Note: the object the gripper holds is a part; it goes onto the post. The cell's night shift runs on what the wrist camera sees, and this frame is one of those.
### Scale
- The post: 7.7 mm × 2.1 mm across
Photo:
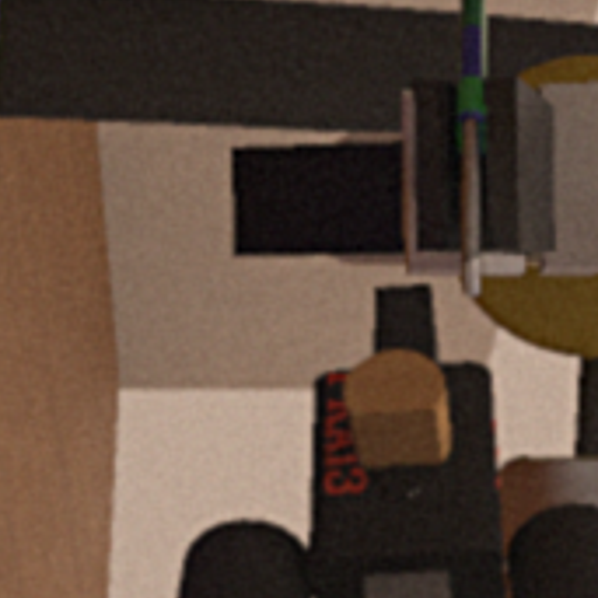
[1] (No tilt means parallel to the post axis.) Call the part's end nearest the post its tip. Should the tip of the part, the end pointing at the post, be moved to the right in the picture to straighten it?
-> Yes
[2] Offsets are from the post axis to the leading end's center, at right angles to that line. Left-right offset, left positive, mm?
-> 8 mm
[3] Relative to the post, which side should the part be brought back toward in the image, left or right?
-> Right
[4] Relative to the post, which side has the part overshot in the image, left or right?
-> Left
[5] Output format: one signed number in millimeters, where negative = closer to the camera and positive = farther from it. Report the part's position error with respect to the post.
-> -3
